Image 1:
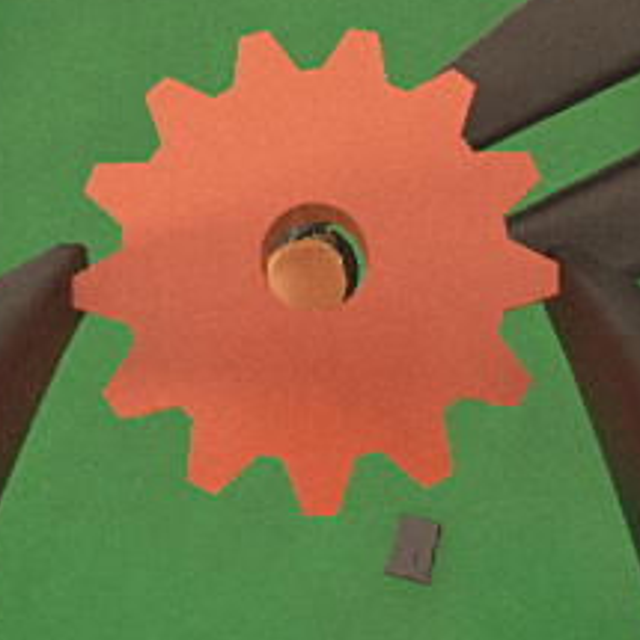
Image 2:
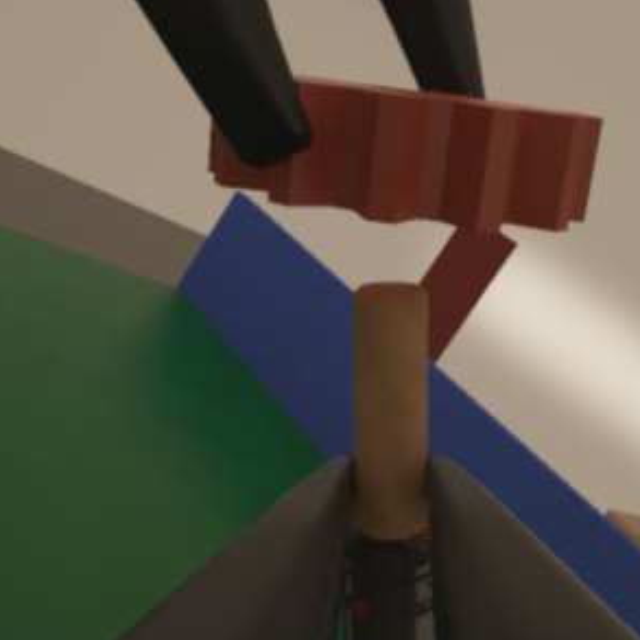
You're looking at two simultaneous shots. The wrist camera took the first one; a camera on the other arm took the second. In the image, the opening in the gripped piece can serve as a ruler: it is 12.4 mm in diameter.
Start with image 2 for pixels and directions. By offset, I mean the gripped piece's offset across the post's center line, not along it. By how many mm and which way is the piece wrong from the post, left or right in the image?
1.1 mm right
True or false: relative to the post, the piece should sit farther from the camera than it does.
True
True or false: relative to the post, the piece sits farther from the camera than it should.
False
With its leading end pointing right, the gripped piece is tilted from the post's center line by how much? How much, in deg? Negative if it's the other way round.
-7
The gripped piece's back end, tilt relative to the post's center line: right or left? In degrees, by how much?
right, 7°
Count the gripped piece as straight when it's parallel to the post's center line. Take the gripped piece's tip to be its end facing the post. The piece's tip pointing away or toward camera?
away
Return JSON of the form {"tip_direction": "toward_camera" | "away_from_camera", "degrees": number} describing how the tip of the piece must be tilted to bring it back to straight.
{"tip_direction": "toward_camera", "degrees": 3}
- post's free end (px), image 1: [303, 282]
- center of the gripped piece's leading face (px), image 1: [316, 269]
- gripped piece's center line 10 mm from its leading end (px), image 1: [315, 260]
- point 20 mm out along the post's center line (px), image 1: [299, 290]
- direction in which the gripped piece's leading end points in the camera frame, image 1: [0.01, 0.28, 0.96]
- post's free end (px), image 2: [390, 287]
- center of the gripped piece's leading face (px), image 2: [397, 192]
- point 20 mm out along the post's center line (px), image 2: [389, 156]
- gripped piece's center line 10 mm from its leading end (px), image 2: [405, 124]
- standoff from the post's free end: 14.8 mm
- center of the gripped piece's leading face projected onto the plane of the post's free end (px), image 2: [397, 290]
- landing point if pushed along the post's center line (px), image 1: [318, 266]
